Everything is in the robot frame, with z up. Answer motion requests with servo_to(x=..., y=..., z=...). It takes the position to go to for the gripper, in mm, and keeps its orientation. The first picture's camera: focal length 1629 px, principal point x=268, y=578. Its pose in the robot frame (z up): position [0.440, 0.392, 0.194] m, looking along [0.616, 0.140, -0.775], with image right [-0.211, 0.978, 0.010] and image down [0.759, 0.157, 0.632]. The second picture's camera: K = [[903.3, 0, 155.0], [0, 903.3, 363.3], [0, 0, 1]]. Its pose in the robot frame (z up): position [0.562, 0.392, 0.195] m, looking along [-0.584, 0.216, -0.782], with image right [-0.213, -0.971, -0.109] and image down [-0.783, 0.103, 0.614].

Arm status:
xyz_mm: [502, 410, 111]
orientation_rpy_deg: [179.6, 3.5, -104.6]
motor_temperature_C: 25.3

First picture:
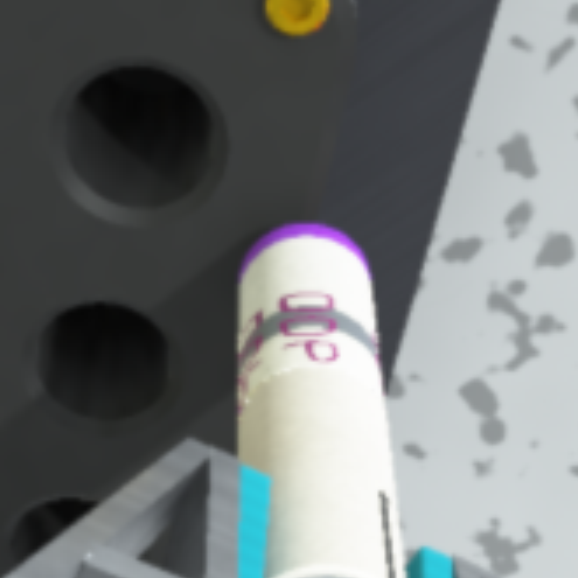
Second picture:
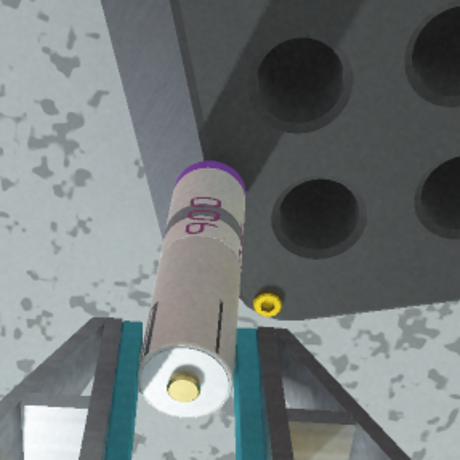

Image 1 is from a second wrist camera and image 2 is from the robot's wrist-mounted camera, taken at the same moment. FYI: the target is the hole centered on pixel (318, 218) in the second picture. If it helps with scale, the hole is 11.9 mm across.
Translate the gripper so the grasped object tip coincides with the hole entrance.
servo_to(x=494, y=395, z=109)
